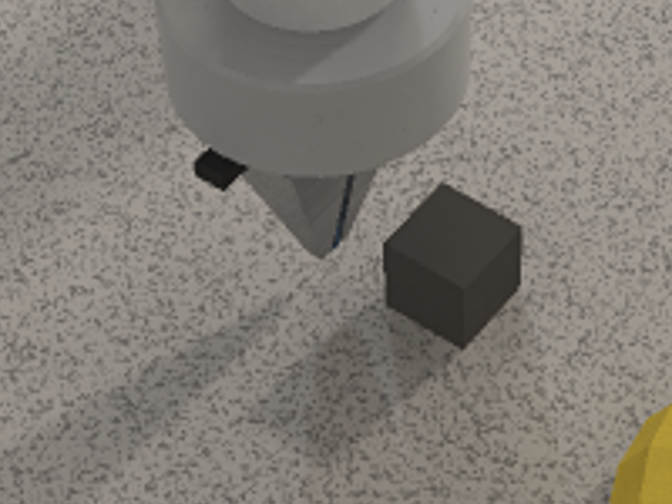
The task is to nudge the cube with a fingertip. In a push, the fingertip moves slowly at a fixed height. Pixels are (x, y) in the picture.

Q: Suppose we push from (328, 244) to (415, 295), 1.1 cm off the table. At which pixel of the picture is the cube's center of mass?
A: (452, 265)

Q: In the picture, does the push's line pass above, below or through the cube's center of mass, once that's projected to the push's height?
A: Below it

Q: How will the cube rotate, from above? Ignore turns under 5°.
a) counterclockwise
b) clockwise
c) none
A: a
